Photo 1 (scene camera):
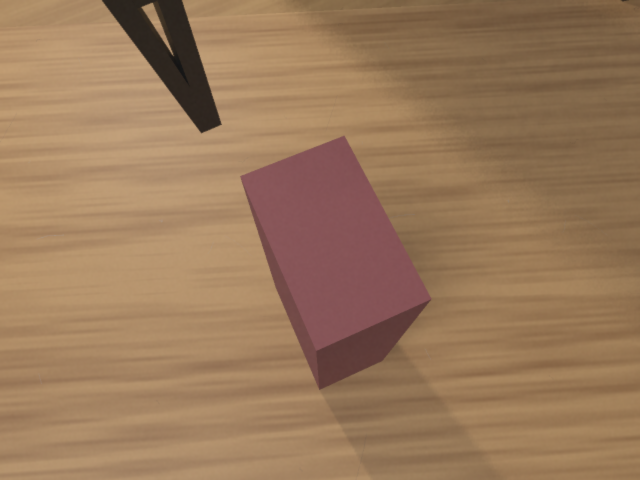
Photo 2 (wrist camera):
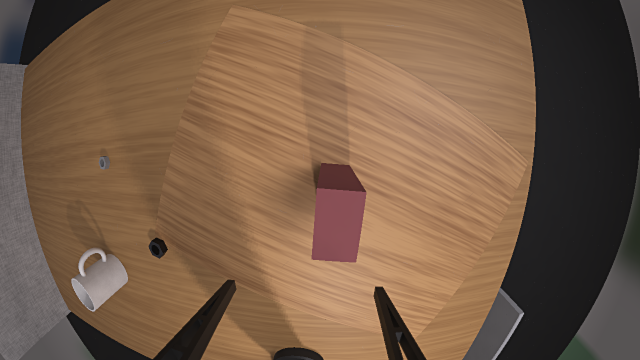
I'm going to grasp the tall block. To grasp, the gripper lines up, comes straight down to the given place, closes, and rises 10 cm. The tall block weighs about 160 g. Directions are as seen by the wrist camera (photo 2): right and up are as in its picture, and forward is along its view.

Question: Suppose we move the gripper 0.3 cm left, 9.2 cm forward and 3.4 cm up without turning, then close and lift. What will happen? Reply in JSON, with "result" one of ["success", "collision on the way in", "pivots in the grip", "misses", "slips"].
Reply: {"result": "collision on the way in"}
